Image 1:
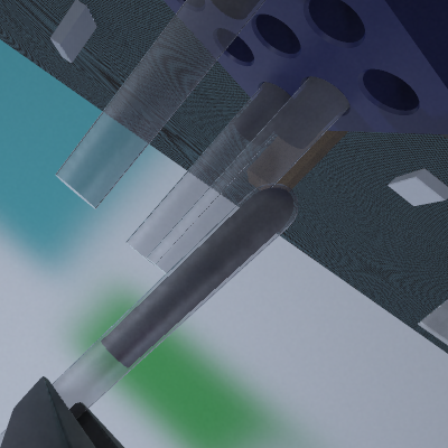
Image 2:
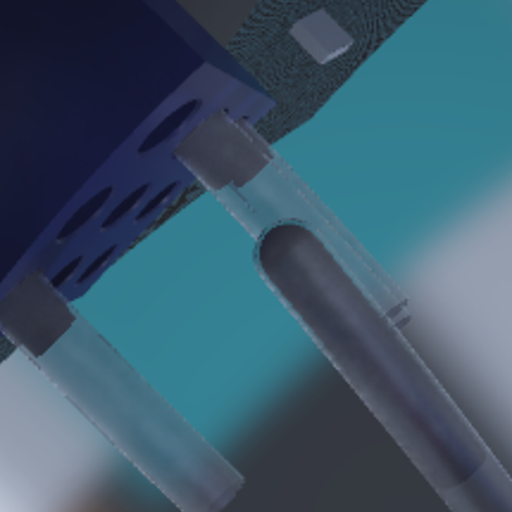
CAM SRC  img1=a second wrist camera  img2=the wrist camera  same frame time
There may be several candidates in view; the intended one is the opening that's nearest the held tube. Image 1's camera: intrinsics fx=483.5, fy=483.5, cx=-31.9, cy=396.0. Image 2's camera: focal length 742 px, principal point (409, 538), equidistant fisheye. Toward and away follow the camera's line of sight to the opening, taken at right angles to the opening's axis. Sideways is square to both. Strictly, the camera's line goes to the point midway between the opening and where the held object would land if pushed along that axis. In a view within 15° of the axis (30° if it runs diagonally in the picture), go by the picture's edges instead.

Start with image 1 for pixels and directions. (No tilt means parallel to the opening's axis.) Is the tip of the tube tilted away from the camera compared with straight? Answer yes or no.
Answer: yes

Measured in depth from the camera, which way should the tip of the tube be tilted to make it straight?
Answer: Toward the camera

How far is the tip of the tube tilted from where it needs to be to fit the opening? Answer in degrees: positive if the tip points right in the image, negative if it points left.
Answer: +3°

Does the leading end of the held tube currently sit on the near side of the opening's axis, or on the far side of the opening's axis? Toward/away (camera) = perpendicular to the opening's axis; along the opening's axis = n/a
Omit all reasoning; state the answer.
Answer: far side

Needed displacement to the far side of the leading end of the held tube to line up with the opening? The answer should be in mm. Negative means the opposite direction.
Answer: -1.3
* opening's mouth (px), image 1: (387, 92)
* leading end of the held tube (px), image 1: (289, 190)
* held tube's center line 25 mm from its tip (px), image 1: (212, 262)
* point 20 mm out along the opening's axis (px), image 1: (315, 166)
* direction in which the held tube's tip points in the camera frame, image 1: [0.64, -0.67, -0.37]
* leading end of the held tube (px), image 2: (267, 227)
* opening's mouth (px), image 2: (169, 128)
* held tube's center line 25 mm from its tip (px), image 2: (350, 327)
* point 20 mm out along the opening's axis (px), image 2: (239, 202)
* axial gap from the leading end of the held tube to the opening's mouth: 27.0 mm
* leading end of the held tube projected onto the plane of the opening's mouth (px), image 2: (172, 127)
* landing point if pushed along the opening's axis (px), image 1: (384, 94)
